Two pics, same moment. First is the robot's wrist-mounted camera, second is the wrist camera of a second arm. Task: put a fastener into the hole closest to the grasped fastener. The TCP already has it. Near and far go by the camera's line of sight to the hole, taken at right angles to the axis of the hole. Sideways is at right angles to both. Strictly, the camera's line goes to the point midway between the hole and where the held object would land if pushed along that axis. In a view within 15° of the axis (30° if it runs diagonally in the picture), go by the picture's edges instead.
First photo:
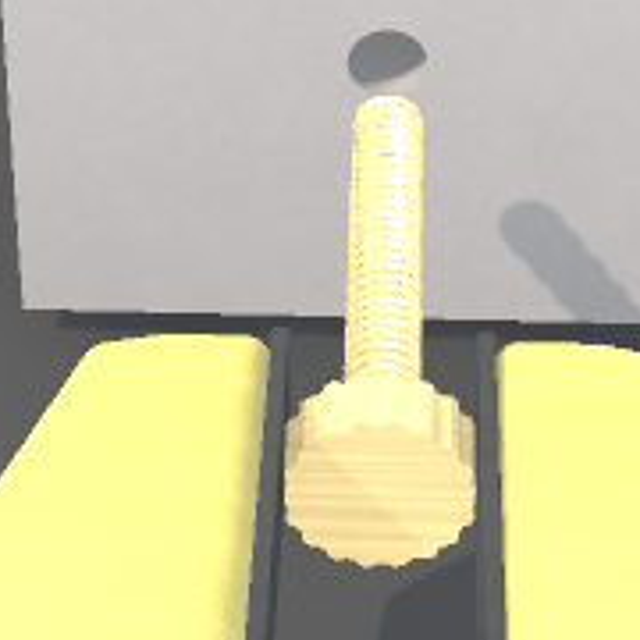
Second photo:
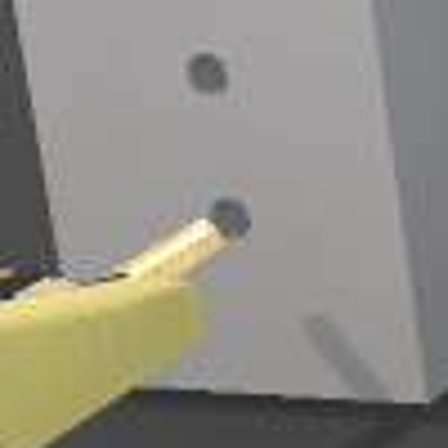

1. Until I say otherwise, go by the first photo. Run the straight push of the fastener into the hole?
Yes. It's lined up and straight, so slide it straight in.
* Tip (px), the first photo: [388, 121]
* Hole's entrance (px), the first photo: [387, 63]
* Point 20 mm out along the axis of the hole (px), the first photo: [380, 370]
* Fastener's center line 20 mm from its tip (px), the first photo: [380, 445]
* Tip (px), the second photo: [205, 237]
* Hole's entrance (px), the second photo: [230, 219]
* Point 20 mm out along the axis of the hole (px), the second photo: [92, 304]
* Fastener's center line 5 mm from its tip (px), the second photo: [171, 258]
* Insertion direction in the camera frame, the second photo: [0.38, -0.41, 0.83]
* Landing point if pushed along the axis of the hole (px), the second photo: [232, 221]
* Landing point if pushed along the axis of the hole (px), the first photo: [390, 65]
